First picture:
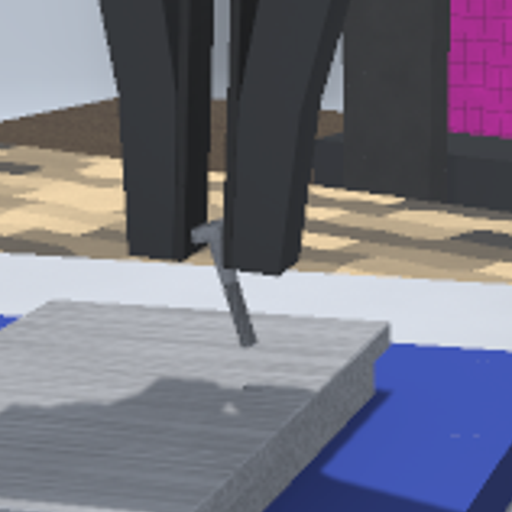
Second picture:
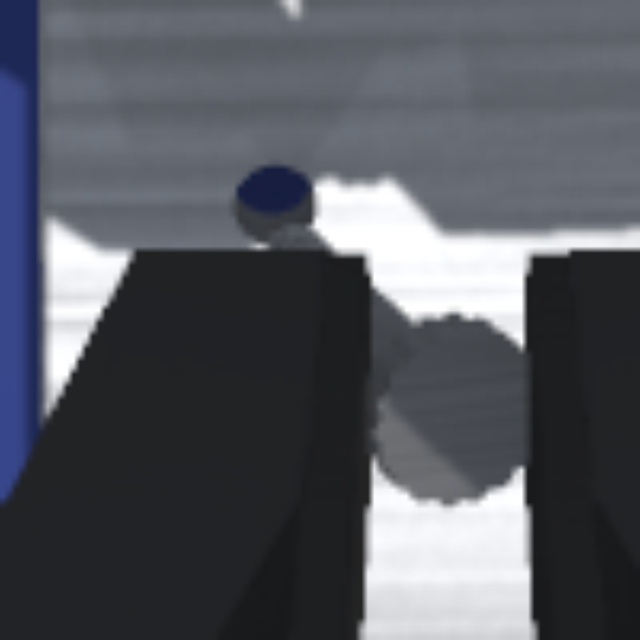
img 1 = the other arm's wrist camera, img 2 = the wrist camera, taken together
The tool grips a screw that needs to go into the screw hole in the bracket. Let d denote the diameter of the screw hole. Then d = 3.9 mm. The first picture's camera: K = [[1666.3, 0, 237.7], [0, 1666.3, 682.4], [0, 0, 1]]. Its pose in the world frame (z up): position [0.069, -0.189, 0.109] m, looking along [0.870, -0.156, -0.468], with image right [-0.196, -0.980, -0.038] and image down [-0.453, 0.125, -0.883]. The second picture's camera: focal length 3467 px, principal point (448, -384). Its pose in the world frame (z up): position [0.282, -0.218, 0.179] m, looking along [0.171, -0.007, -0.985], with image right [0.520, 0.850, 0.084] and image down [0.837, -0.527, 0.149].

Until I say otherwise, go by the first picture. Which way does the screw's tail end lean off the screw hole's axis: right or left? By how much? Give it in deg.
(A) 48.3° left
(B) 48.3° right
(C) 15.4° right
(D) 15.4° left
D
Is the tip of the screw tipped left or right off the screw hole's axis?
right
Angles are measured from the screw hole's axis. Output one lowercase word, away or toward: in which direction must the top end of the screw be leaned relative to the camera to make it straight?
toward
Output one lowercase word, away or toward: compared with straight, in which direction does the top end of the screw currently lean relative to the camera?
away
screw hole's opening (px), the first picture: (254, 387)
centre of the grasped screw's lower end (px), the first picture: (249, 345)
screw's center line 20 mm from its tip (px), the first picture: (211, 224)
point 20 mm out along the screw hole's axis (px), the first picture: (249, 265)
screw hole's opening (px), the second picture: (275, 205)
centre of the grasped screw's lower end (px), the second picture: (292, 255)
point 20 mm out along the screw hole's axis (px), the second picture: (292, 361)
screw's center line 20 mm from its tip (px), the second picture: (459, 417)
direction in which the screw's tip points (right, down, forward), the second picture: [-0.37, -0.15, 0.92]
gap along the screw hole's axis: 7.0 mm
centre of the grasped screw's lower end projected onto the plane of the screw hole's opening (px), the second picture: (286, 205)
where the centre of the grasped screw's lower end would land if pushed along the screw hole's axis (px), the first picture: (251, 387)
